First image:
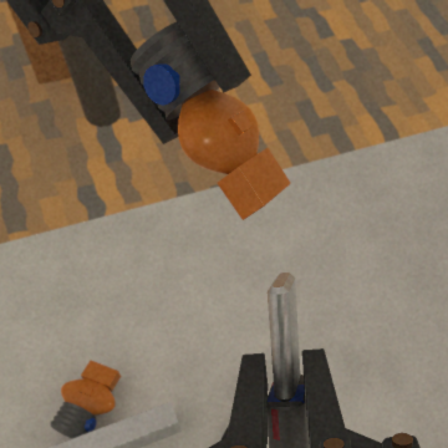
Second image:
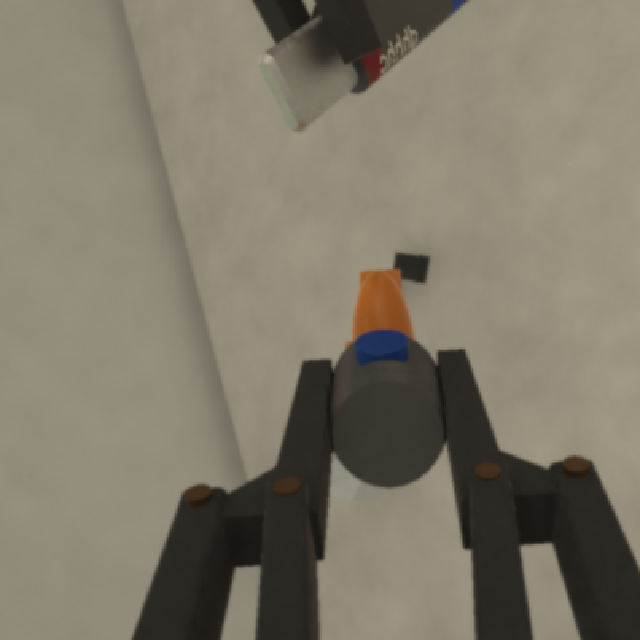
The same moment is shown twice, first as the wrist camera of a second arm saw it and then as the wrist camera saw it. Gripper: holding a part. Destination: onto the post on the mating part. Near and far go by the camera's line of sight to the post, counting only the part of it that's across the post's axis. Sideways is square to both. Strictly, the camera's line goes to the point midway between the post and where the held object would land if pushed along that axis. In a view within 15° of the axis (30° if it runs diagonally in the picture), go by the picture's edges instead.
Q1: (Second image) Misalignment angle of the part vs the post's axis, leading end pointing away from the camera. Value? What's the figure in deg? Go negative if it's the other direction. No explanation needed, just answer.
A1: 30
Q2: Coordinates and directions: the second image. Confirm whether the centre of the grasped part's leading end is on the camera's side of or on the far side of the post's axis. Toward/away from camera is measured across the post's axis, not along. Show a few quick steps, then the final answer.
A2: The second image: leading end at [383, 313], post at [278, 96]
The first image: leading end at [267, 201], post at [281, 279]
Let g be the gap along the axis, d the offset away from the second image's camera, and s the offset to the right in the second image
s ≈ 58.5 mm
In the second image it looks 11.3 mm out along the axis: 0.66 g + 0.73 d - 0.15 s = 11.3
In the first image it looks 27.8 mm out along the axis: 0.98 g + 0.06 d + 0.21 s = 27.8
Solving: g = 15.0 mm, d = 14.0 mm
Answer: Far side
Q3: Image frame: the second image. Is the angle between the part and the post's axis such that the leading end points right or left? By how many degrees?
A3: Left, 10°
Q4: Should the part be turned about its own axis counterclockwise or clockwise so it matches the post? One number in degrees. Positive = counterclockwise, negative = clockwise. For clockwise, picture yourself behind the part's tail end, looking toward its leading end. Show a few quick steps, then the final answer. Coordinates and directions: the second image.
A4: Across its leading end, its midline runs from [363, 315] to [403, 312]
Matched to the post, that would run from [365, 321] to [401, 306]
So it's rolled about 19° clockwise
Answer: 19
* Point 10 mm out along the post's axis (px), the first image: [279, 242]
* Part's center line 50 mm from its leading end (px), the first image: [181, 71]
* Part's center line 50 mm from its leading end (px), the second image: [387, 409]
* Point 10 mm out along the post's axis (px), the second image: [257, 112]
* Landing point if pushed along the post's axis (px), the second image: [406, 283]
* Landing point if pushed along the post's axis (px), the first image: [270, 243]
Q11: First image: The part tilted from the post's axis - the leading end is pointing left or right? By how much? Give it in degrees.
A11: Right, 31°
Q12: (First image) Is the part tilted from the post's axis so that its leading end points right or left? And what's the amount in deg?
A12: Right, 31°
